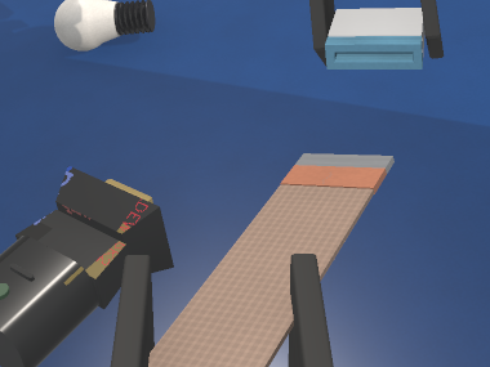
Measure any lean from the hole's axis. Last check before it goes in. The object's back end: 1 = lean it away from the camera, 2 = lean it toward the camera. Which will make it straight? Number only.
2
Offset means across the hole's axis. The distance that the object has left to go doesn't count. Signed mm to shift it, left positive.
-1.0 mm
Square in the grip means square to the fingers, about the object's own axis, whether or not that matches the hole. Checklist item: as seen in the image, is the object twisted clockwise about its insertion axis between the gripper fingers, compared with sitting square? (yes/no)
No
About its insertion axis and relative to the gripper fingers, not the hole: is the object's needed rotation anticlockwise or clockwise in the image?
clockwise
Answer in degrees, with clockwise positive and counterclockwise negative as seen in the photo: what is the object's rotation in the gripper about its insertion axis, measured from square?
-15°
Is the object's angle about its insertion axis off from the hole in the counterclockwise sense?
Yes.
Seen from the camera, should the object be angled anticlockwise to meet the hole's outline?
No
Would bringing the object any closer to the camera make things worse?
Yes
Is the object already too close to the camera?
Yes
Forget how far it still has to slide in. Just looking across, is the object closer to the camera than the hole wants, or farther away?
closer
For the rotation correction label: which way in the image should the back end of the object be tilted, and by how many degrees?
Right, 14°
